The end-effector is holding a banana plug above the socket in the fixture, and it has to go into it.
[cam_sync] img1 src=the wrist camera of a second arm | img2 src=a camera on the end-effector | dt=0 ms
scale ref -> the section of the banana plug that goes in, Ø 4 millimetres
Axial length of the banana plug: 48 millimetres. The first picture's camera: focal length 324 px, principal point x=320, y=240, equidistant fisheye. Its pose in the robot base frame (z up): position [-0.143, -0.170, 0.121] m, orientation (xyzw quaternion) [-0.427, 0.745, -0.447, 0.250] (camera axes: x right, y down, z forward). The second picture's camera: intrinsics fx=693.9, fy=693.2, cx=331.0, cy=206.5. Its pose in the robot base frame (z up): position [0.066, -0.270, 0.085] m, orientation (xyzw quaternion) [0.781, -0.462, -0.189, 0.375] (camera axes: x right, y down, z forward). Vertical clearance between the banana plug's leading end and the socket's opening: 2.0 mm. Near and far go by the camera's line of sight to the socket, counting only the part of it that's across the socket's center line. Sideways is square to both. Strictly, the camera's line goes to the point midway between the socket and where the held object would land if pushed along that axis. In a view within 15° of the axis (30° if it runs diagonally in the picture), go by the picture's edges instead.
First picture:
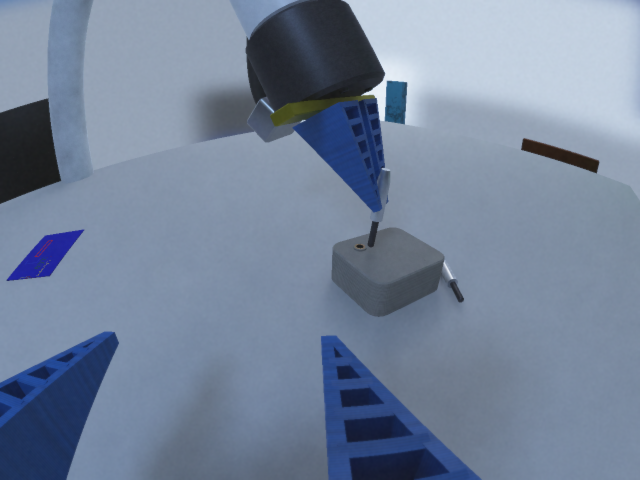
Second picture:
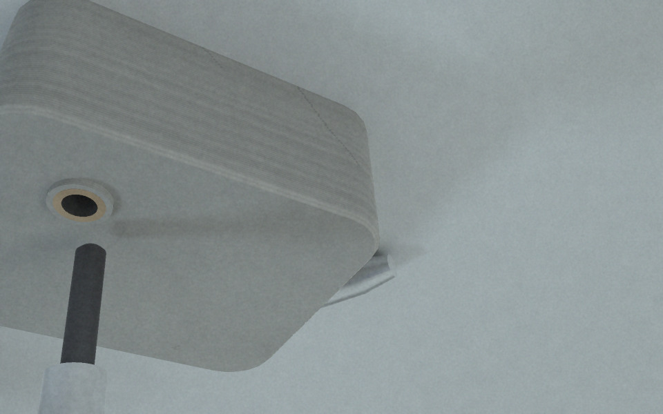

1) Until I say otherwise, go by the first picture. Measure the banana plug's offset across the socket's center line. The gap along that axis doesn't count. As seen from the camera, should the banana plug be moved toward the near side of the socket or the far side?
far
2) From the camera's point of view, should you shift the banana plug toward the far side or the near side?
The far side
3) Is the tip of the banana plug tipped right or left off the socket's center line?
Left
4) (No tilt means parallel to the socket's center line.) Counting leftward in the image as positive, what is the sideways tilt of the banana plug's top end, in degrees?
-6°
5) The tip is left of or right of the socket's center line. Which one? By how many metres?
0.0064 m right
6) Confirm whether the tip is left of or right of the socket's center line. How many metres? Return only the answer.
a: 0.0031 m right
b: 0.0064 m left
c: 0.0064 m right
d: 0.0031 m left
c
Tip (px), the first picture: x=370, y=246
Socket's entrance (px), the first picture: x=359, y=246
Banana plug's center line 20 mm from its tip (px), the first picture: x=376, y=216
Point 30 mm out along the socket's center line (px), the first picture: x=363, y=200
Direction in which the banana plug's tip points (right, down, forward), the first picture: [-0.11, 0.87, 0.48]
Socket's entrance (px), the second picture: x=79, y=205
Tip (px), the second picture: x=91, y=248
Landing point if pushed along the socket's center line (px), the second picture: x=93, y=237
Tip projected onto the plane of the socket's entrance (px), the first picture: x=370, y=249
